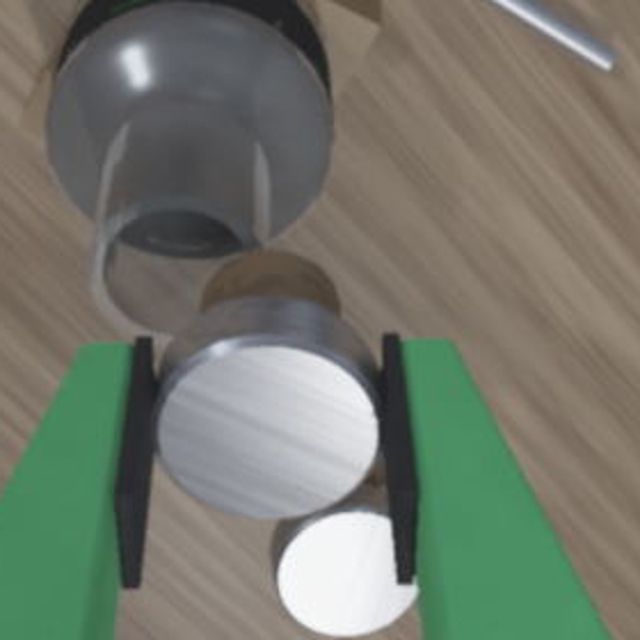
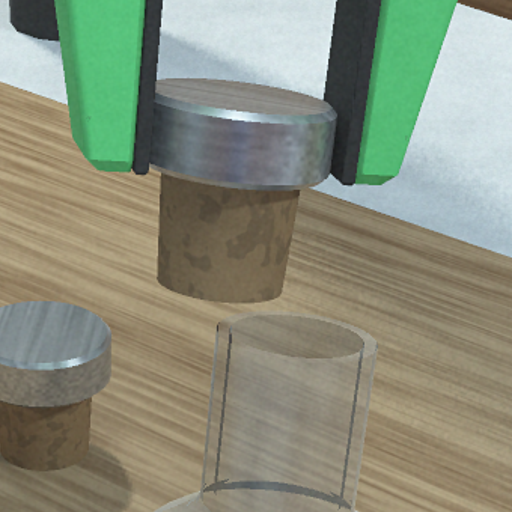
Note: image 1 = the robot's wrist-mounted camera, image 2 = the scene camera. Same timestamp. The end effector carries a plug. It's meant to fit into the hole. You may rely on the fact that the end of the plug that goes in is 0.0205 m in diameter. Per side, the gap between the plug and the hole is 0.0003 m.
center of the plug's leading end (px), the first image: x=270, y=309
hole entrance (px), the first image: x=177, y=274
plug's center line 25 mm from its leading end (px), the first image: x=268, y=420
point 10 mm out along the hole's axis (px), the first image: x=174, y=313
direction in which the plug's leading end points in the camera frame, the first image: [0.00, -0.58, 0.82]
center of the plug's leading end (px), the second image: x=219, y=284
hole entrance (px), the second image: x=297, y=335
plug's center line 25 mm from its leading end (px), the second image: x=237, y=117
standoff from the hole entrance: 8 mm
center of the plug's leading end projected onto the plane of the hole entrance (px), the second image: x=214, y=332
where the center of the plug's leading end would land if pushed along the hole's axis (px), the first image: x=270, y=279
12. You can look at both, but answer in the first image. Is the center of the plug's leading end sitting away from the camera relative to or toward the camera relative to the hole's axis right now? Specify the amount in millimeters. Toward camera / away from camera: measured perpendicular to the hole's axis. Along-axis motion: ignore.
0 mm
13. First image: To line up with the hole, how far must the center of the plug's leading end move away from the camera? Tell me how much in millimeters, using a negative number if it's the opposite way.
0
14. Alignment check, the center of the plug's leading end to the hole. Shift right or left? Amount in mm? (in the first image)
left, 13 mm
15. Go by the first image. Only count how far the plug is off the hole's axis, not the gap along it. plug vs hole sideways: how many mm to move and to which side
13 mm, left
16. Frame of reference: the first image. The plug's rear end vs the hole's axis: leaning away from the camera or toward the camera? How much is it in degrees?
0°
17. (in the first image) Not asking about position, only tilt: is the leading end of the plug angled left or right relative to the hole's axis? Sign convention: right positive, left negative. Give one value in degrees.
1
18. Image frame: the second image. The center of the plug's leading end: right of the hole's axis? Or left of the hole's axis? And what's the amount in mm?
left, 13 mm
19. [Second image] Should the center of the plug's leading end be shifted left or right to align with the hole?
right
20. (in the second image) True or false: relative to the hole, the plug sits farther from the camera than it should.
False
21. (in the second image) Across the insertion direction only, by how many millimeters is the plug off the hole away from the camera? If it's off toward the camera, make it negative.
-3 mm
